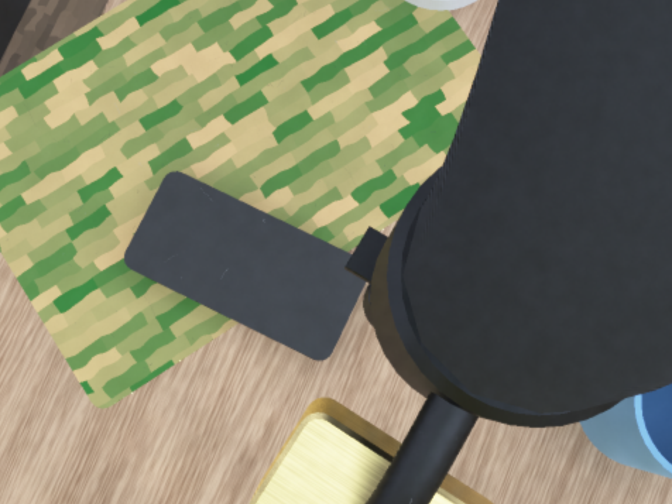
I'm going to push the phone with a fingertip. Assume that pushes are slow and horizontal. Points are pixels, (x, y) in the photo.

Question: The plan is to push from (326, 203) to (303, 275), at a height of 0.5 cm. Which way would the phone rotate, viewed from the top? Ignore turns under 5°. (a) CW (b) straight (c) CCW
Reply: a
